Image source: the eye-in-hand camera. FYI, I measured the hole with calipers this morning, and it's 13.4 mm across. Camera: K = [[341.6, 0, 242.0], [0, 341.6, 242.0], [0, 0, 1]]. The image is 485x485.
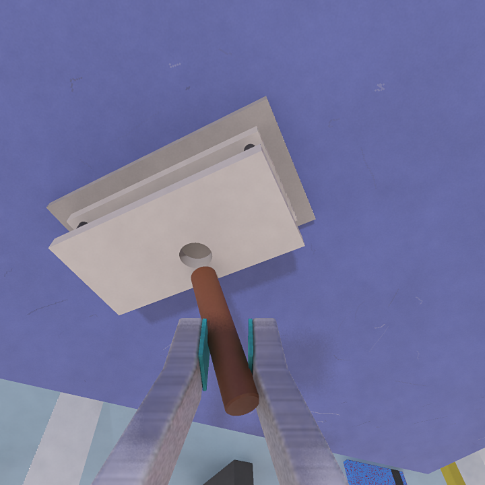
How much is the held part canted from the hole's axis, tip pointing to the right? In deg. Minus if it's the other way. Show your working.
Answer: Tip at [203, 275]
50 mm back along its center line: [235, 381]
If it were straight, that would be at [193, 389]
The difference has a component of 41.2 px to the right
At about 3.34 px/mm, that's 41.2 / 3.34 = 12.3 mm
Its rear end leans asin(12.3 / 50) = 14° that way, so its tip points to the left
=> -14

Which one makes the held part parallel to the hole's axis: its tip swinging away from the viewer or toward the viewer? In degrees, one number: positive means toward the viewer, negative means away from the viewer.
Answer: 3

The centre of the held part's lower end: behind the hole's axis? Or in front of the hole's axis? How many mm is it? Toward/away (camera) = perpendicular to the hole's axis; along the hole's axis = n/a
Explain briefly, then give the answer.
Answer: Tip at [203, 275], hole at [195, 255]
Gap along the axis ≈ 3.0 mm
Pushed straight in, it lands at [203, 270]
Its miss has a component of 14.2 px away from the viewer
Scale that way ≈ 1.83 px/mm
Offset = 14.2 / 1.83 = 7.8 mm
=> behind, 7.8 mm

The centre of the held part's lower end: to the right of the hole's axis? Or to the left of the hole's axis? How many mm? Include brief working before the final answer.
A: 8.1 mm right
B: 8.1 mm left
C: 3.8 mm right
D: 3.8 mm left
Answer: Tip at [203, 275], hole at [195, 255]
Gap along the axis ≈ 3.0 mm
Pushed straight in, it lands at [203, 270]
Its miss has a component of 9.3 px to the right
Scale that way ≈ 2.43 px/mm
Offset = 9.3 / 2.43 = 3.8 mm
=> C
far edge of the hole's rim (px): [194, 268]
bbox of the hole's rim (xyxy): [179, 242, 212, 268]
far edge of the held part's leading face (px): [202, 284]
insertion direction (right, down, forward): [-0.03, -0.60, 0.80]
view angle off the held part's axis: 42 degrees
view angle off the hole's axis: 40 degrees
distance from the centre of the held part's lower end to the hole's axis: 8.6 mm
